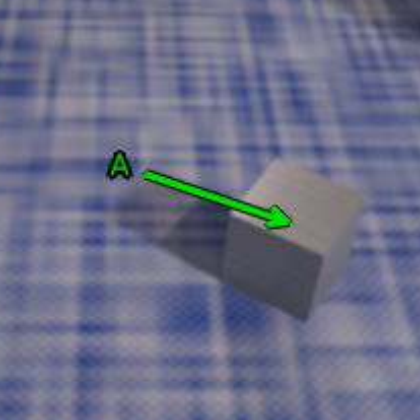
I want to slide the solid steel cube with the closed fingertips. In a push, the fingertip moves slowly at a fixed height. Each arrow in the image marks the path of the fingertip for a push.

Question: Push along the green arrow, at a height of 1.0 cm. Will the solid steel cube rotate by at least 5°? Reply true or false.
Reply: true
